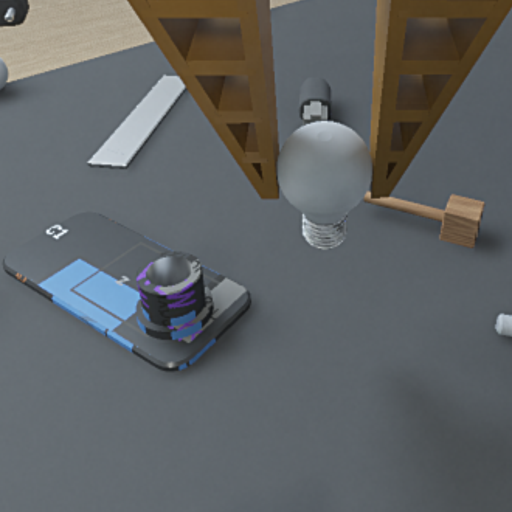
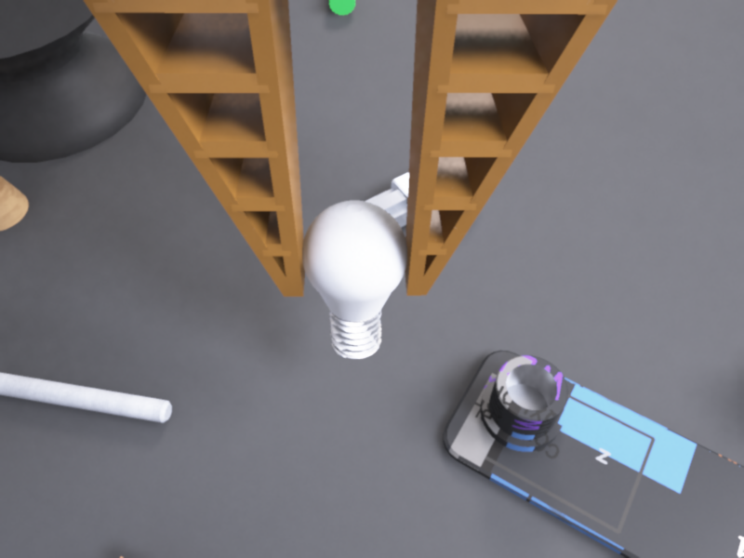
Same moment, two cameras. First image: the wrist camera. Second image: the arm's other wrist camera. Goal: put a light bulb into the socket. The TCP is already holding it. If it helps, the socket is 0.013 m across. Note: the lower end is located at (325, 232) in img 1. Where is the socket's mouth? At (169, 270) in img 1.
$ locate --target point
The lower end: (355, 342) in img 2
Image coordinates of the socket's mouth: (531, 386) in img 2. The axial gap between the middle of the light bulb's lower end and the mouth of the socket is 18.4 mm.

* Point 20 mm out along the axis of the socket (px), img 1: (160, 215)
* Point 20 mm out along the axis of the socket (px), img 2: (548, 348)
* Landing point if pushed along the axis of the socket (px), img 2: (358, 377)
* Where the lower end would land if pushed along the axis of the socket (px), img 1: (323, 282)

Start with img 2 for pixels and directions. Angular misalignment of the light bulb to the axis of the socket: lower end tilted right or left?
Right

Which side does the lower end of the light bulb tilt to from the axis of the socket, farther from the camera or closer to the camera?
Closer

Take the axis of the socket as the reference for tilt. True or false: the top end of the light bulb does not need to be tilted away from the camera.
True

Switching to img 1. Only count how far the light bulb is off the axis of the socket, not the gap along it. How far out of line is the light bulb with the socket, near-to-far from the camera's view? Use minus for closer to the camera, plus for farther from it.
-10.7 mm

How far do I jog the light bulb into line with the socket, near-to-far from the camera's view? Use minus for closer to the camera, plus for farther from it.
+10.7 mm
